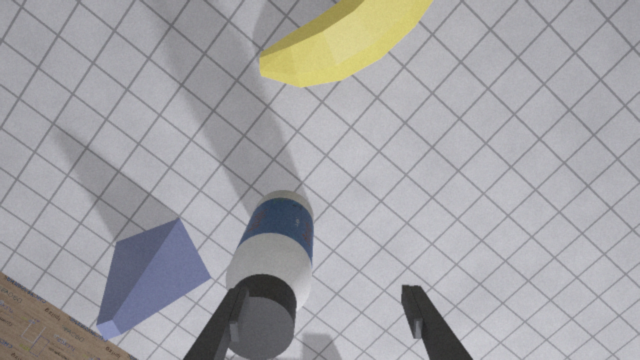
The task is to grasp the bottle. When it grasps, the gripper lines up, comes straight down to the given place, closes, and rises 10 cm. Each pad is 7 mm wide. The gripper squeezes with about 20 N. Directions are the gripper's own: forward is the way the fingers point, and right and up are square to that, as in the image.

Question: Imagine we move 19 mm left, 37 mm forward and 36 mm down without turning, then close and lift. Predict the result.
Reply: It slips out as the fingers close.

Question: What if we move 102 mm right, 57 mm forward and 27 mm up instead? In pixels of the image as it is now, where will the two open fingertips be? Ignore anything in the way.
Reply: [502, 162] and [613, 161]

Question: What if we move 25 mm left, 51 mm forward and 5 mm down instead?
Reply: [215, 241] and [322, 239]

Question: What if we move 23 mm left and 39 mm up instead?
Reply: [159, 178] and [324, 176]

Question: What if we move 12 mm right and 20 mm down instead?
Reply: [288, 346] and [434, 344]

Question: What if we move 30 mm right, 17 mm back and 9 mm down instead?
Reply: [348, 355] and [520, 353]
